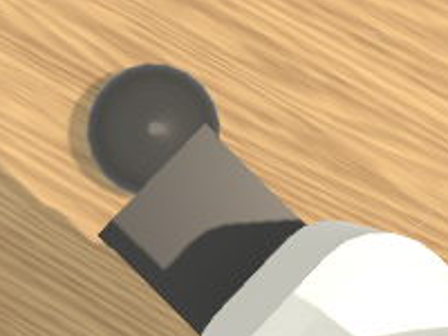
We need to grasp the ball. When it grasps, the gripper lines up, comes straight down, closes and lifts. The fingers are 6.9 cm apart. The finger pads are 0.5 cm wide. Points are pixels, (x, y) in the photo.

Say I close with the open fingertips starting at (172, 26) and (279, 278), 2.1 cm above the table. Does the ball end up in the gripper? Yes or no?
No
